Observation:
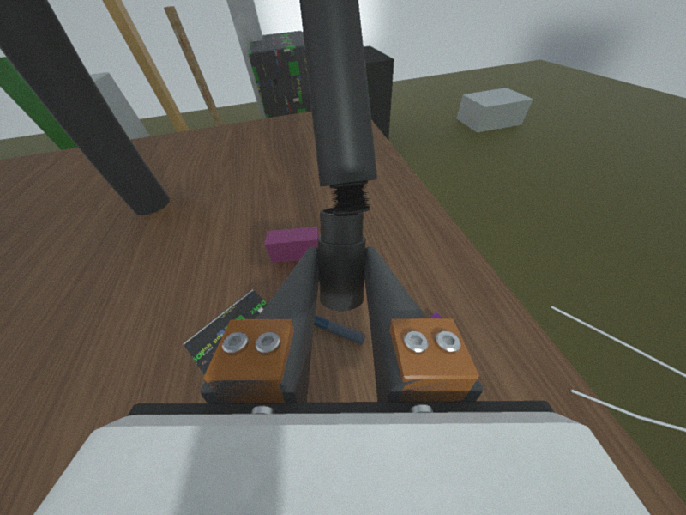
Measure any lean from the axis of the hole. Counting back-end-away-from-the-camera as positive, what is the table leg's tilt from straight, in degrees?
5 degrees

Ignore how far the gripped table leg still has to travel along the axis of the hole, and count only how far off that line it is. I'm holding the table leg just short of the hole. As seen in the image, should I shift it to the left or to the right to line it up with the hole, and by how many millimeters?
To the left, 4 mm

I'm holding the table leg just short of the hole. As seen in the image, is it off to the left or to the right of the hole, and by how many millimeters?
To the right, 4 mm

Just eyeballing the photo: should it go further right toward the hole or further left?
It should go further left.

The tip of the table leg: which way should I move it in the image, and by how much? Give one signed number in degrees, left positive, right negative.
7°

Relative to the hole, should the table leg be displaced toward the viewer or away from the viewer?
Away from the viewer
